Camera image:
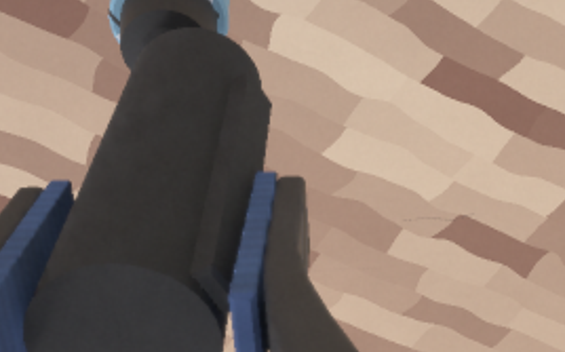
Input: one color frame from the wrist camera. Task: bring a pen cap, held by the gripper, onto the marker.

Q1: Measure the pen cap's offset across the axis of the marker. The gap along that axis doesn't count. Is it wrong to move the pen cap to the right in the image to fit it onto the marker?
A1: Yes
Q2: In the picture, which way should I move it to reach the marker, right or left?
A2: left
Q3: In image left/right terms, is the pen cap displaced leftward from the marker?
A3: No
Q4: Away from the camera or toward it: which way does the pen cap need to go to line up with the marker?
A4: toward
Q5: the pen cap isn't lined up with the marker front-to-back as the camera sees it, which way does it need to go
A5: forward, toward the camera
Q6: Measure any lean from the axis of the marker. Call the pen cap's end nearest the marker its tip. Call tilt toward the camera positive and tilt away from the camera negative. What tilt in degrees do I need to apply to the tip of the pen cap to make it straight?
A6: +7°
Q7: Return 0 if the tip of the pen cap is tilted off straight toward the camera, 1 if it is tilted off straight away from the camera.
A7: 1
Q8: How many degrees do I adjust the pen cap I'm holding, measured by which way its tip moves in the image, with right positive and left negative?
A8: -6°
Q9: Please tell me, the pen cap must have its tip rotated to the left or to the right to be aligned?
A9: To the left.
